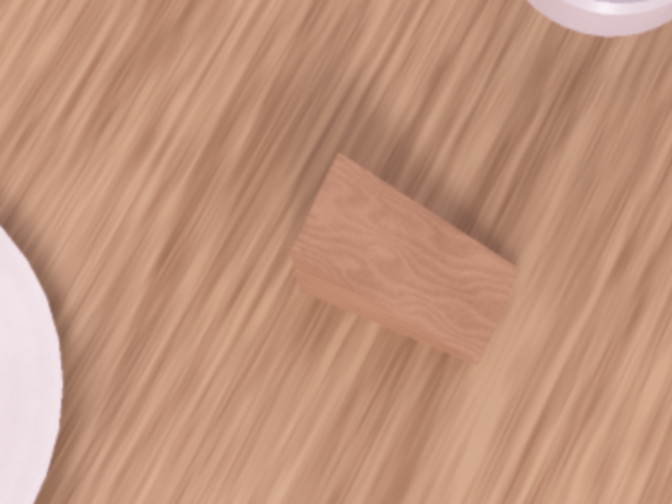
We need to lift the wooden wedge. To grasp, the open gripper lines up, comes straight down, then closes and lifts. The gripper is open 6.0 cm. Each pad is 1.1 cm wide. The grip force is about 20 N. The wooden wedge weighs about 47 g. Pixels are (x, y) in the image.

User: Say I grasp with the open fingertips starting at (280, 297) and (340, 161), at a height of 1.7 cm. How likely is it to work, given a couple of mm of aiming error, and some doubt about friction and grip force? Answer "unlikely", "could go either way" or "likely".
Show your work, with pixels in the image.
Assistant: Way in: clear.
The fingers overlap it by 2.7 cm from their tips.
Width at the pads: 4.1 cm
Once gripped, the pads press on it head-on.
Weight: about 47 g
Center of mass: (383, 257), 2.7 cm horizontally from the middle of where it's gripped
The pads can hold that.
Answer: likely
